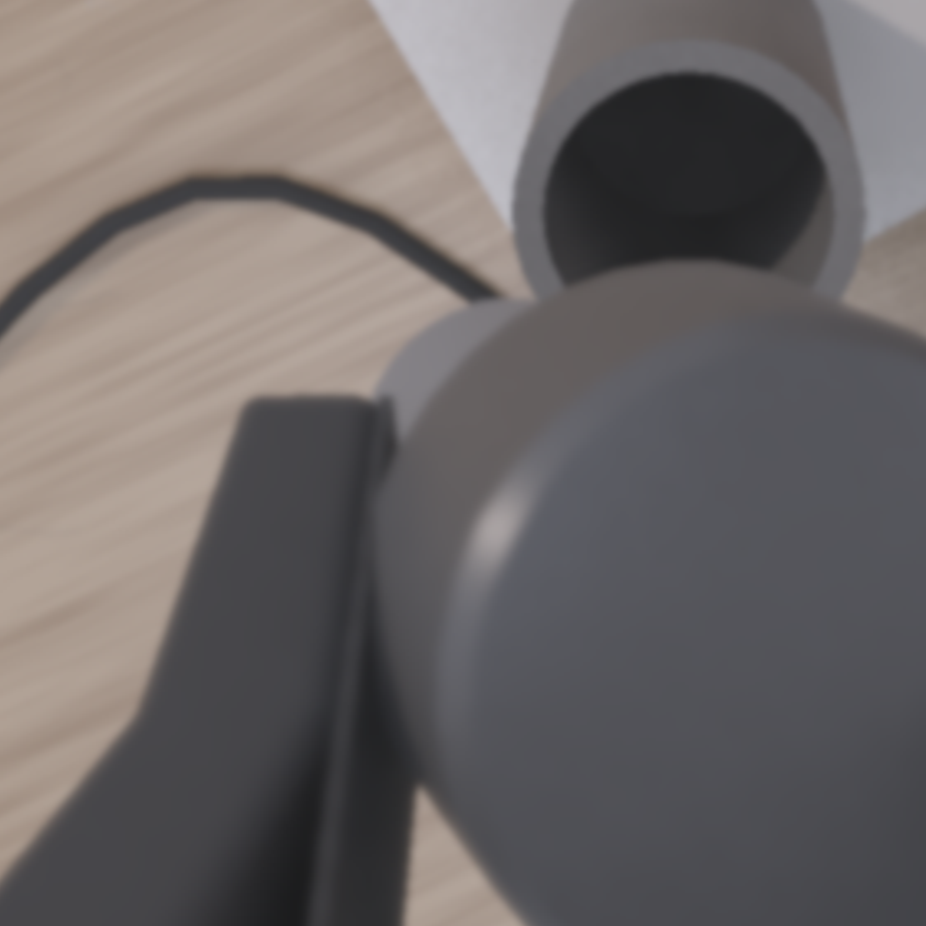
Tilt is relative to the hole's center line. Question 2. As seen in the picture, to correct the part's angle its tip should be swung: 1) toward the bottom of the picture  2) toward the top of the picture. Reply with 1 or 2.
2
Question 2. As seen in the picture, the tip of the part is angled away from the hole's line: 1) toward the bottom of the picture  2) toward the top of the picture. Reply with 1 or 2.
1
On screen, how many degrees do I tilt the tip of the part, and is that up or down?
6°, up
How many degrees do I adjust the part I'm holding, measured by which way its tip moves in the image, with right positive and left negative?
20°
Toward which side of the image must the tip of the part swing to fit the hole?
Right
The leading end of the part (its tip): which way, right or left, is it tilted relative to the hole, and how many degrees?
Left, 20°
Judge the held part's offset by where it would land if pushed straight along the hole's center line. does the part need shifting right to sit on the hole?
yes
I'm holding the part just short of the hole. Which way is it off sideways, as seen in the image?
Left.
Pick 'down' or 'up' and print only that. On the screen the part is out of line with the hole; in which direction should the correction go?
up
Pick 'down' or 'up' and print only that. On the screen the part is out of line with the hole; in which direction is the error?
down
